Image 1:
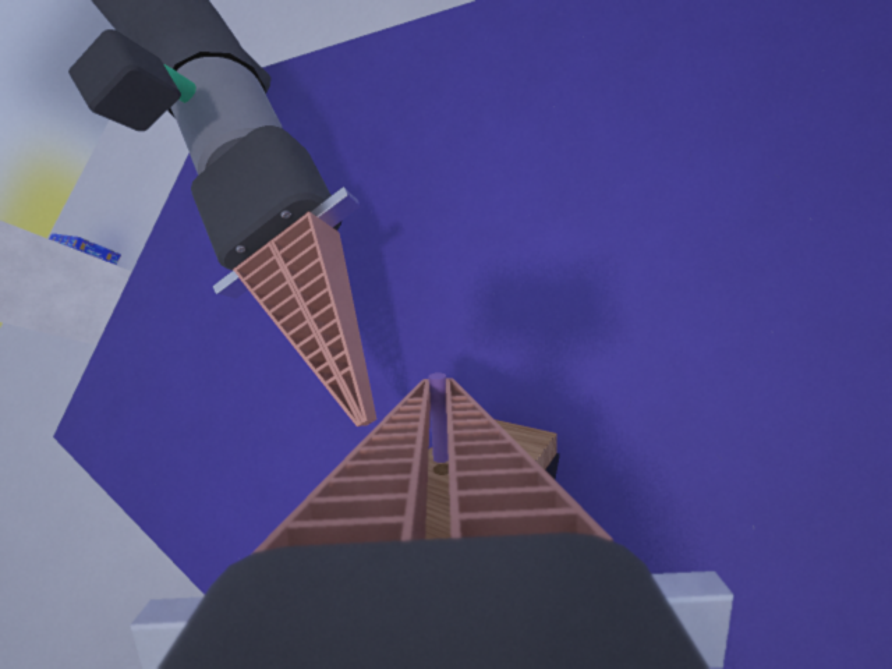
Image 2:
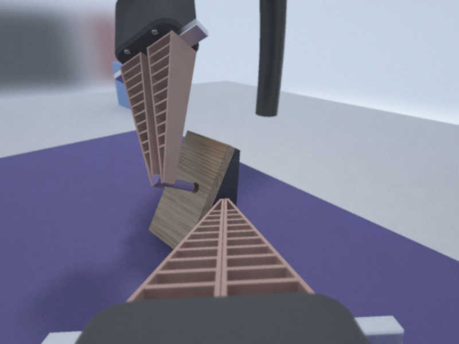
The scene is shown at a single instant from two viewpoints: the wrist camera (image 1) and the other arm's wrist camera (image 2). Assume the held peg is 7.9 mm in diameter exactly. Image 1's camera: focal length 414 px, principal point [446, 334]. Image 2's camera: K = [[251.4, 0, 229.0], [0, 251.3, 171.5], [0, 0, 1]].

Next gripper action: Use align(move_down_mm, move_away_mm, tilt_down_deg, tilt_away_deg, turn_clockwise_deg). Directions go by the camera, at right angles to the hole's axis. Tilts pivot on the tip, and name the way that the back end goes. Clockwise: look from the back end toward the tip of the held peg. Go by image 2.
align(0.1, 0.3, 1, 0, 0)
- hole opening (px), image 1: [442, 469]
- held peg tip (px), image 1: [441, 458]
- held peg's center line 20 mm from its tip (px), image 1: [439, 419]
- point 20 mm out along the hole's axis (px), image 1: [440, 430]
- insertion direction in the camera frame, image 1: [0.05, 0.97, 0.24]
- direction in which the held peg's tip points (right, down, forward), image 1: [0.04, 0.97, 0.26]
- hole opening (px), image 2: [194, 187]
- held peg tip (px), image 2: [191, 186]
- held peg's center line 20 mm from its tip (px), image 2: [174, 183]
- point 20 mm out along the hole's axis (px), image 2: [179, 184]
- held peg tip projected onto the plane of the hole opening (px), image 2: [195, 187]
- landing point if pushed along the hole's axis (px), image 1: [442, 469]
